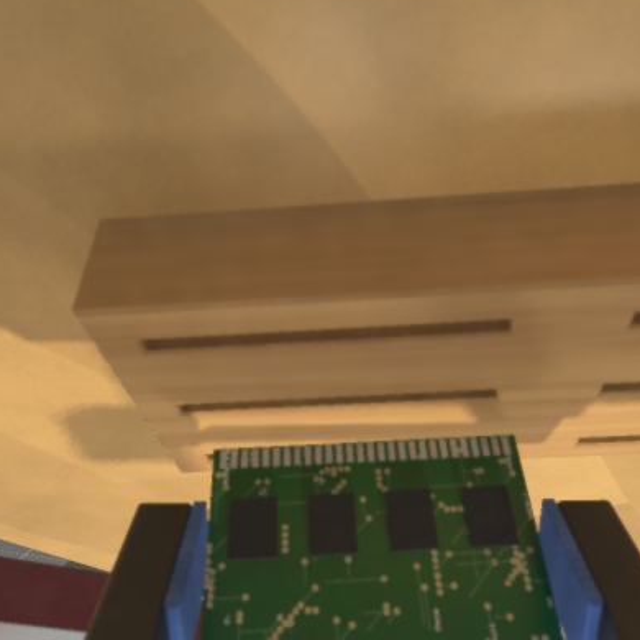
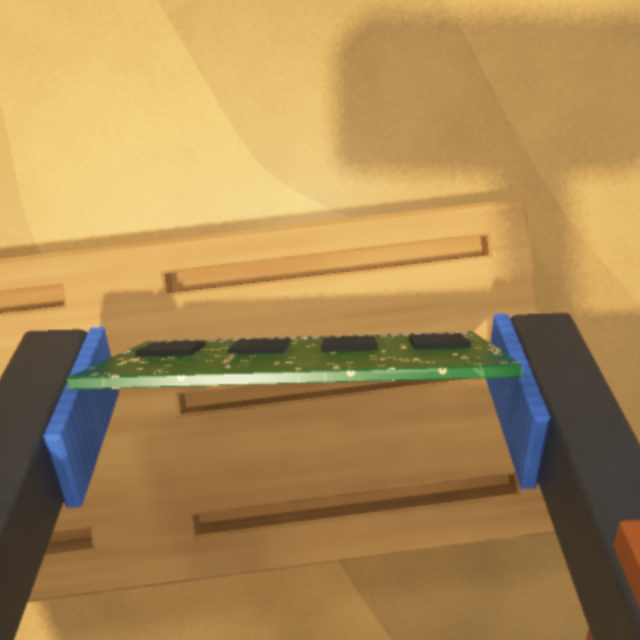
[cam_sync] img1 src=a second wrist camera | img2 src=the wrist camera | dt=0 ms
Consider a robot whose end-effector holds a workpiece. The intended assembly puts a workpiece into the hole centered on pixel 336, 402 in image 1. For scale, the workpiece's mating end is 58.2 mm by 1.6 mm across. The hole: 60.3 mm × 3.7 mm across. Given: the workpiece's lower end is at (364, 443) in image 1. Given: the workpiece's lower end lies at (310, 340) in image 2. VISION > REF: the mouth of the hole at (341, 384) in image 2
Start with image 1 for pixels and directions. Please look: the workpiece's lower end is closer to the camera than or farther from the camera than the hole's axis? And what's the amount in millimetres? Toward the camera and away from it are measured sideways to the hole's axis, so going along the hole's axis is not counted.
9.1 mm farther
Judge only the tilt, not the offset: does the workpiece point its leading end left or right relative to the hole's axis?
left
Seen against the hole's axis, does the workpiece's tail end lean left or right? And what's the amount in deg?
2 degrees right
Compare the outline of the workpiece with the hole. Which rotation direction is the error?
Clockwise
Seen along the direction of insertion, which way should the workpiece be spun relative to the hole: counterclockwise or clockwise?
It should be spun counterclockwise.
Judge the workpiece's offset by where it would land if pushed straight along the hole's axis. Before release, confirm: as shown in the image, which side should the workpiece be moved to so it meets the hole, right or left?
Left
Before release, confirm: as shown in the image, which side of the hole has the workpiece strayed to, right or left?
Right
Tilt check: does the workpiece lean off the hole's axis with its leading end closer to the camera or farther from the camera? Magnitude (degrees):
1 degree closer
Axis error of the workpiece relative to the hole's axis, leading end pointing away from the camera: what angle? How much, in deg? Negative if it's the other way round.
-1
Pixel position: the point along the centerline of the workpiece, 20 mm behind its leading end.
(374, 553)
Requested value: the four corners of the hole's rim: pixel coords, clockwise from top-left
(176, 406), (499, 390), (497, 399), (181, 414)
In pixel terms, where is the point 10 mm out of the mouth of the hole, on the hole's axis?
(336, 454)
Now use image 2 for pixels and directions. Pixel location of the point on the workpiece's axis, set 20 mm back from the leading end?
(302, 357)
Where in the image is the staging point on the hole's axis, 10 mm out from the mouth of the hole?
(343, 396)
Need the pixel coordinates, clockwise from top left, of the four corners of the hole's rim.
(177, 395), (501, 355), (503, 374), (180, 415)
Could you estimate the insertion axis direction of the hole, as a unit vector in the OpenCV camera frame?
[-0.03, 0.00, 1.00]
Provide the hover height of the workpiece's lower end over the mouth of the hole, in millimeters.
3.9
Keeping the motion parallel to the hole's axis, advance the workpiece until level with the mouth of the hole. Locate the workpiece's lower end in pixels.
(310, 337)
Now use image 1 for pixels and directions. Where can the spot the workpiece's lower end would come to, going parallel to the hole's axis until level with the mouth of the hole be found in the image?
(364, 424)
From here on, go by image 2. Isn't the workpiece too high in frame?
Yes
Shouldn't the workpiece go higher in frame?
No
